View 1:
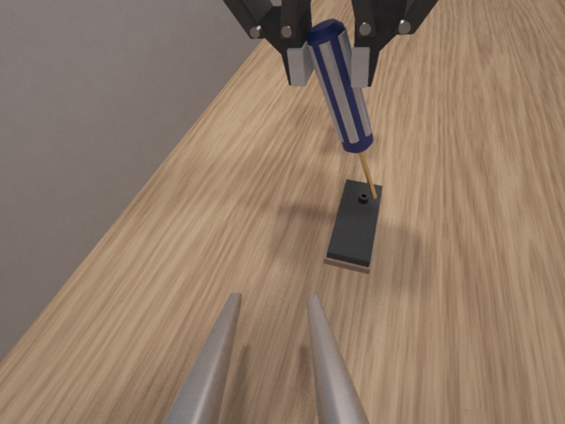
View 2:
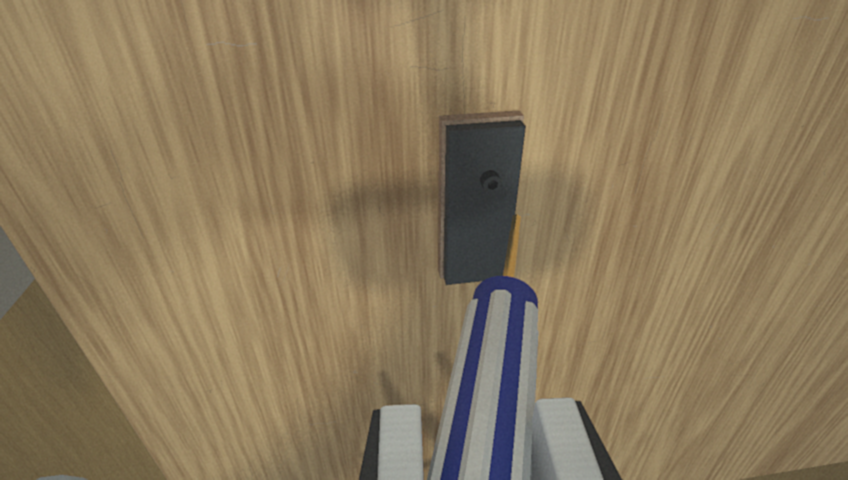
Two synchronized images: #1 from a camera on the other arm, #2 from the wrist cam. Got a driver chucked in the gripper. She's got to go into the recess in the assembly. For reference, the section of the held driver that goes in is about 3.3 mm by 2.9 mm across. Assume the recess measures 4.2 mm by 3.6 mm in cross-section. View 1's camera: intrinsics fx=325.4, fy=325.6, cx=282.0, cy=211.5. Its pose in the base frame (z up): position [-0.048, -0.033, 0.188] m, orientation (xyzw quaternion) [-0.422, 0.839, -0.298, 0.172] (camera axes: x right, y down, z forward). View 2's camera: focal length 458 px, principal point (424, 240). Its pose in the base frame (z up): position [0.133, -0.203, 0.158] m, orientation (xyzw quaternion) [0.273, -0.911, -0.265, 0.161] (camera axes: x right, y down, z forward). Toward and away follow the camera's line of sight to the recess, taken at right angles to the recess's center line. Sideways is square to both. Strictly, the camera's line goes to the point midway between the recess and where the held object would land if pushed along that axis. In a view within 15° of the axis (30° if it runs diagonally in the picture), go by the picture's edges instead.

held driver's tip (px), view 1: (374, 197)
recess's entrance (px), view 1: (364, 195)
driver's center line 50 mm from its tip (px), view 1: (355, 135)
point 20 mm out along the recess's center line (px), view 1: (368, 175)
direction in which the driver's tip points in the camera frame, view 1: [0.39, 0.68, 0.62]
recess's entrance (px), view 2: (492, 185)
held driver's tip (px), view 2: (516, 217)
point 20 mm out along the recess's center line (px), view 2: (509, 214)
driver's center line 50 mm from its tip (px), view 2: (503, 314)
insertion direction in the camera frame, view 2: [-0.15, -0.57, 0.81]
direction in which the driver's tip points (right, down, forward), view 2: [0.23, -0.56, 0.80]
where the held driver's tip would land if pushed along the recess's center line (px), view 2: (508, 204)
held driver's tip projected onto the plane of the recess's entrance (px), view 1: (372, 206)

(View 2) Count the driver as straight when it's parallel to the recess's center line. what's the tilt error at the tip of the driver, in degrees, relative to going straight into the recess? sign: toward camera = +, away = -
-12°

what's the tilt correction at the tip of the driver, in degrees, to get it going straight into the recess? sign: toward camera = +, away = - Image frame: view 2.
+12°

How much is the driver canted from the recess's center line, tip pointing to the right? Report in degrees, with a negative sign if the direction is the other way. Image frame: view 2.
+19

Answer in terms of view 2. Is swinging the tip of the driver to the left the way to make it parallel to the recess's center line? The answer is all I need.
yes

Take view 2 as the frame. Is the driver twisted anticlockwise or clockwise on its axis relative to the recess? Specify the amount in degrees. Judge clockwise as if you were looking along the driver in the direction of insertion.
Unclear from this view: somewhere between 16° clockwise and 15° anticlockwise. A closer look or another angle would help.

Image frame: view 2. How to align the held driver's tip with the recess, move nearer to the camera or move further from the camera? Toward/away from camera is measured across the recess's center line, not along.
nearer
